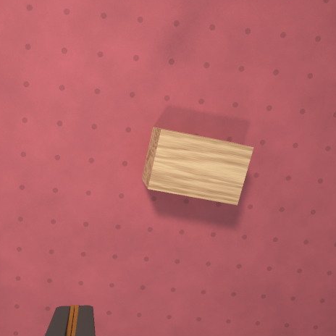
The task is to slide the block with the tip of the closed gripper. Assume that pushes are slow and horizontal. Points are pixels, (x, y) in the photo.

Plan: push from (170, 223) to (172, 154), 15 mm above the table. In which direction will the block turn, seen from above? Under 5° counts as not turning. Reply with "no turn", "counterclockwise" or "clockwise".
clockwise
